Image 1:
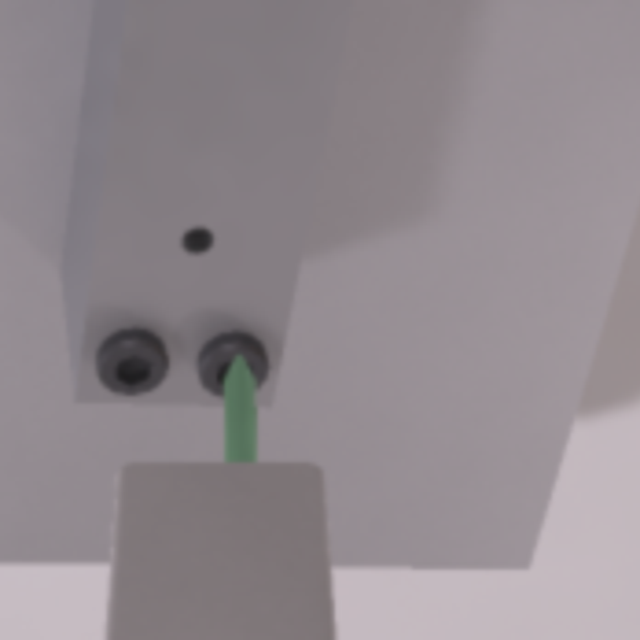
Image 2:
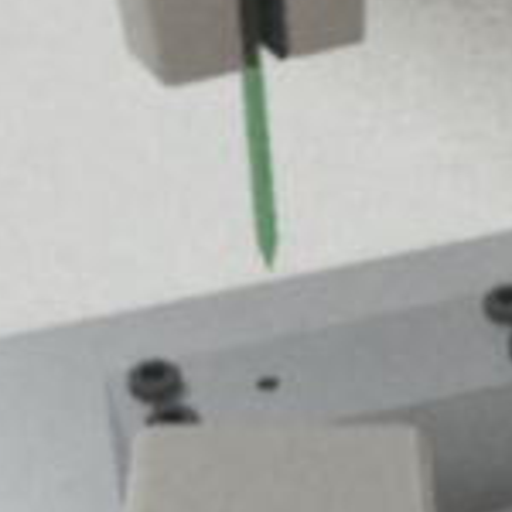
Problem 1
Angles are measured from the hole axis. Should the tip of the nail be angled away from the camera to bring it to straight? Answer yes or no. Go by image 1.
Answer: no
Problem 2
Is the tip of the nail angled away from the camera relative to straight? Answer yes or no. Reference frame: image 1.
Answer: yes
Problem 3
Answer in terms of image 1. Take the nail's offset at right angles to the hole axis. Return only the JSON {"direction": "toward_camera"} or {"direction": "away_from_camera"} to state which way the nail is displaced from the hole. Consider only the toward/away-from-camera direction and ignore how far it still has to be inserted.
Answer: {"direction": "toward_camera"}
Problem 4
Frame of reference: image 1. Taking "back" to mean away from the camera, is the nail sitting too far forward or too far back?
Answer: too far forward
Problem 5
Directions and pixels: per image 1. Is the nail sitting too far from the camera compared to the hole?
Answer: No
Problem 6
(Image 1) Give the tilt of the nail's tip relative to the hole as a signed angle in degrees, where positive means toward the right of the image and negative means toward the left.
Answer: +7°
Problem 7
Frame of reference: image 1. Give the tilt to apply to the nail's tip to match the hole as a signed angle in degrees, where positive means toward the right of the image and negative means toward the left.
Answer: -7°
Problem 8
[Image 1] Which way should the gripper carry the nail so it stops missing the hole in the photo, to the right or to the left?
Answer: It should carry it to the left.
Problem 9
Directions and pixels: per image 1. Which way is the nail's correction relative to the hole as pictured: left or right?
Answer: Left
